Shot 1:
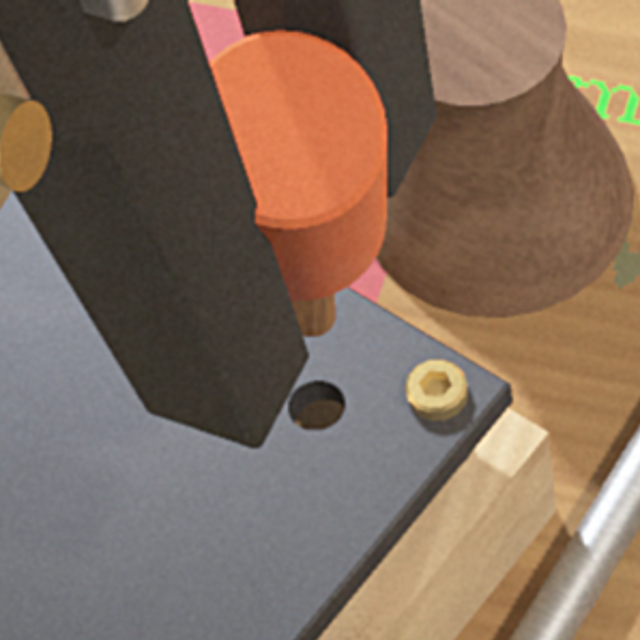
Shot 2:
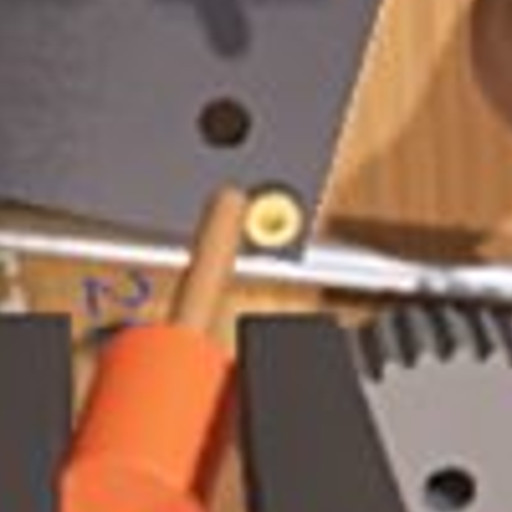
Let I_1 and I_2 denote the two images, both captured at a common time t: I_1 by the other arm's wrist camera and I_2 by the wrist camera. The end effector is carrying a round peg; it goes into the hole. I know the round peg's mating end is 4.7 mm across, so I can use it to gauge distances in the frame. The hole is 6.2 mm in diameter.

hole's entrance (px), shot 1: [316, 405]
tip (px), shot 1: [311, 313]
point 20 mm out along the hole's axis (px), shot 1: [278, 291]
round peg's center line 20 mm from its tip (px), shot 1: [301, 244]
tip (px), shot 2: [229, 208]
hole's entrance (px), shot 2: [224, 124]
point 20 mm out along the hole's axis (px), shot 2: [231, 187]
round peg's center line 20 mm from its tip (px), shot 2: [188, 329]
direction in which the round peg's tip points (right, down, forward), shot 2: [0.23, -0.68, 0.70]
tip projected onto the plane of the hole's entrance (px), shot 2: [222, 149]
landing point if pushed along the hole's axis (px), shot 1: [343, 415]
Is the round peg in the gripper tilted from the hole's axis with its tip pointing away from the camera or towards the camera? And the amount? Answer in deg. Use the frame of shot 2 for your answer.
13 deg towards
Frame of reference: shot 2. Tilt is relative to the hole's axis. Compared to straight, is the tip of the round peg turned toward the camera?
Yes
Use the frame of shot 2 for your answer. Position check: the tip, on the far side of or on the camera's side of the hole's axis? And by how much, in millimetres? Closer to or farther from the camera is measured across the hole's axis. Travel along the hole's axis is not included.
3.1 mm to the far side
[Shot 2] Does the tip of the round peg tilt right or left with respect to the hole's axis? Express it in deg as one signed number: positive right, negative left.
15
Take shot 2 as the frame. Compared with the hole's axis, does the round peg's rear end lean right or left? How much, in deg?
15 deg left
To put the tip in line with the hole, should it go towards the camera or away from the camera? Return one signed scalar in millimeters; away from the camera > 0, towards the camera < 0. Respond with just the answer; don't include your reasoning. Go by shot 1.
2.1
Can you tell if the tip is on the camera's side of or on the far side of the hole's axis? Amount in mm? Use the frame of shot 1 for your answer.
2.1 mm to the camera's side
